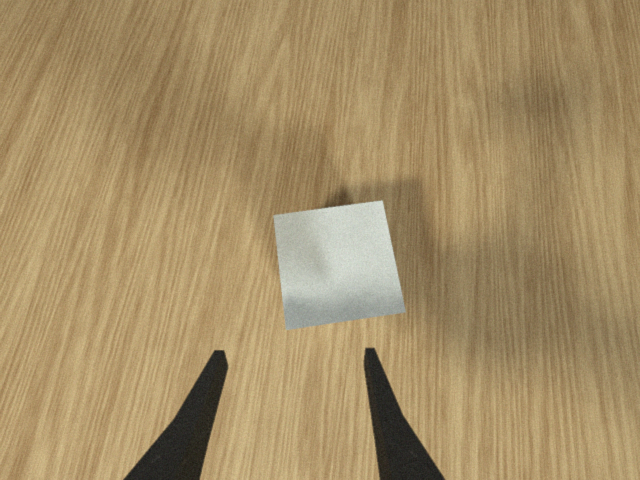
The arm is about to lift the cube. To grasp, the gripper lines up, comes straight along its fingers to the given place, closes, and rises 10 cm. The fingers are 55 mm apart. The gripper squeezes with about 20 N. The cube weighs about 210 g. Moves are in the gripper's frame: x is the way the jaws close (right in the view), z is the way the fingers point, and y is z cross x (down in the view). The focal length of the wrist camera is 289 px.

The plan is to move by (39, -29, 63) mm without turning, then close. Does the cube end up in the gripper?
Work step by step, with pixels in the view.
Open fingertips: (320, 220) and (423, 218)
Their height above the table: 66 mm
Way in: clear.
Between the pads: nothing. They close 1 mm to the side of it.
Answer: No

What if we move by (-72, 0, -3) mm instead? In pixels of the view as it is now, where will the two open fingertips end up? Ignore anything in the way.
(39, 366) and (181, 364)

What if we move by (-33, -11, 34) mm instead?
(172, 282) and (286, 280)

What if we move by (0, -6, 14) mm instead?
(233, 319) and (360, 317)

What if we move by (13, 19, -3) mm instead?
(263, 391) and (392, 389)
